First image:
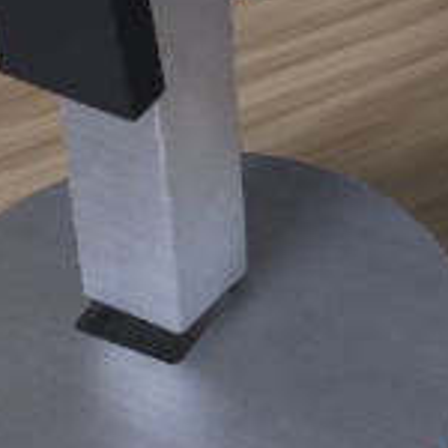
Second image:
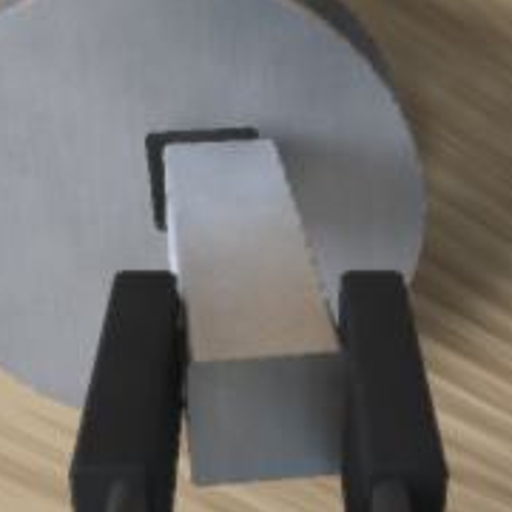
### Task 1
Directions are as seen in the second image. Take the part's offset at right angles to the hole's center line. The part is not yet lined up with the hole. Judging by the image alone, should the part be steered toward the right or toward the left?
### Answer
Toward the left

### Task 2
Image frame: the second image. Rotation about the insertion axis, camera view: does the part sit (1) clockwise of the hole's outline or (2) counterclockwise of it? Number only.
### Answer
1

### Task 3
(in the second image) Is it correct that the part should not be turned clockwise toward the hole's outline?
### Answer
Yes

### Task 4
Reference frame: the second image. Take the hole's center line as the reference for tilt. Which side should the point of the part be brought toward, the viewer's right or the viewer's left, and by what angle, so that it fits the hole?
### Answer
The viewer's right, 7°
